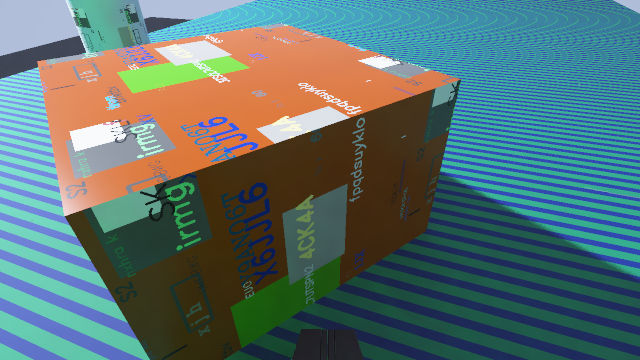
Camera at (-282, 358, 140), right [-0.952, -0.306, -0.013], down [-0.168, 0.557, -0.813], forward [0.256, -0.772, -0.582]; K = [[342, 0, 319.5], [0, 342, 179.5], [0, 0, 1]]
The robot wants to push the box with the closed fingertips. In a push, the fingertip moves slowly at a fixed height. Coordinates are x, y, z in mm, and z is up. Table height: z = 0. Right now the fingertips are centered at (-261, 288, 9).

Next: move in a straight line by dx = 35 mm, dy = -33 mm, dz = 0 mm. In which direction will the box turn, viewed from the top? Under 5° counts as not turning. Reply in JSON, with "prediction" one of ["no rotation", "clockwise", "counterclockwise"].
{"prediction": "no rotation"}
